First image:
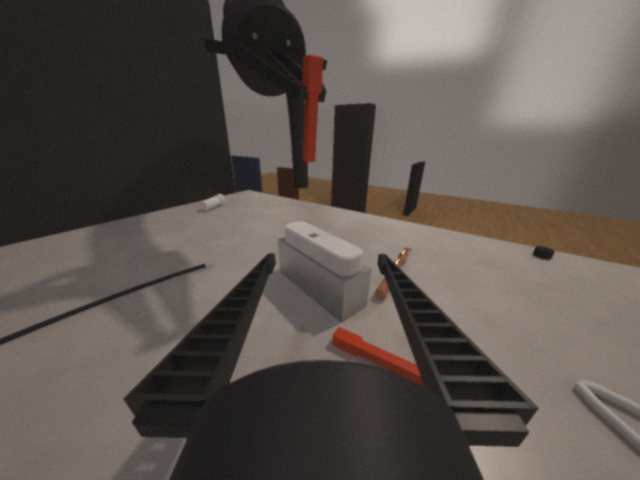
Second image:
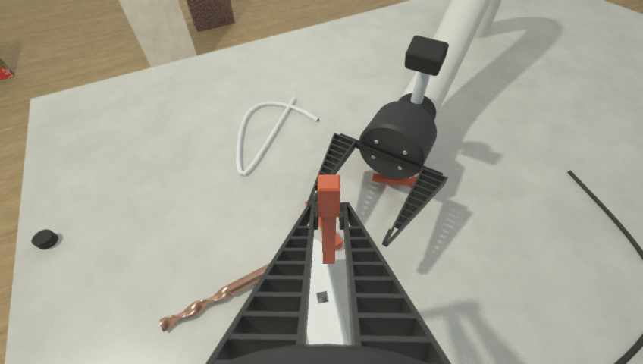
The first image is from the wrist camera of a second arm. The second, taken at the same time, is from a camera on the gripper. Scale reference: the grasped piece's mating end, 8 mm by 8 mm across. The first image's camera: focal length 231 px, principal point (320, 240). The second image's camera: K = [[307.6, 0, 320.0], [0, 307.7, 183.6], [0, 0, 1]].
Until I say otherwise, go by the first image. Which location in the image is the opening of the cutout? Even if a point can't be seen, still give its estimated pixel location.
(313, 235)
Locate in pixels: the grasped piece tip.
(309, 161)
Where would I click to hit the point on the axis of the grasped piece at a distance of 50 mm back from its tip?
(311, 94)
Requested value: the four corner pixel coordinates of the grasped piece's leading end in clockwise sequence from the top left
(303, 160), (311, 160), (315, 162), (307, 162)
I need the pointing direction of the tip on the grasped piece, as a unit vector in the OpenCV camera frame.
[-0.06, 0.87, 0.49]
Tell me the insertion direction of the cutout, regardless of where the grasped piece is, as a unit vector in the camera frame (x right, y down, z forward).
[-0.01, 0.91, 0.42]
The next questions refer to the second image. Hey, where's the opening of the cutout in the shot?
(322, 297)
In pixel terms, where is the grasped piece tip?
(328, 258)
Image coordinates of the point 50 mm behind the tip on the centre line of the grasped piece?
(328, 211)
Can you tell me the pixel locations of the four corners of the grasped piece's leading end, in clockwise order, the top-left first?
(322, 253), (334, 253), (334, 263), (322, 263)
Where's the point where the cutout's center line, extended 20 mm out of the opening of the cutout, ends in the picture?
(322, 288)
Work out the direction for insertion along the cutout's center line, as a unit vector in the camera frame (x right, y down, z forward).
[0.02, 0.62, 0.78]
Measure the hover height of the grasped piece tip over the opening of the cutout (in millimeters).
72.4 mm
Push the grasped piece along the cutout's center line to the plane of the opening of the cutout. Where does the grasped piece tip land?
(328, 295)
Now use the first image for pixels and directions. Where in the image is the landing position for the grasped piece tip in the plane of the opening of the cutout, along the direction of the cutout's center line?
(309, 236)
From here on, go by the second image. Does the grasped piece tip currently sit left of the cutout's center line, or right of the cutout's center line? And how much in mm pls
Right, 4.8 mm
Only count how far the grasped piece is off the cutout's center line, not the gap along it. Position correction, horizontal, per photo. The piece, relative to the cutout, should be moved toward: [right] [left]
Left
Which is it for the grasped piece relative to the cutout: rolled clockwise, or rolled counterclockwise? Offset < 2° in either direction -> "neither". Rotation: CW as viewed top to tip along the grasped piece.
Clockwise
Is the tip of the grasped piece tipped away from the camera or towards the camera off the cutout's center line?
Towards
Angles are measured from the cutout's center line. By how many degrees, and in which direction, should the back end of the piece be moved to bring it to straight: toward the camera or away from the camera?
5°, toward the camera
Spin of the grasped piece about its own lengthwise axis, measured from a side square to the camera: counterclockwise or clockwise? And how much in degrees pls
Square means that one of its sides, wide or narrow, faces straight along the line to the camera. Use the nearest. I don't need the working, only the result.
0°
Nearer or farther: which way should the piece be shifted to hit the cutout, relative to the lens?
Nearer
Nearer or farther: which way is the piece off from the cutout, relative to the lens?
Farther
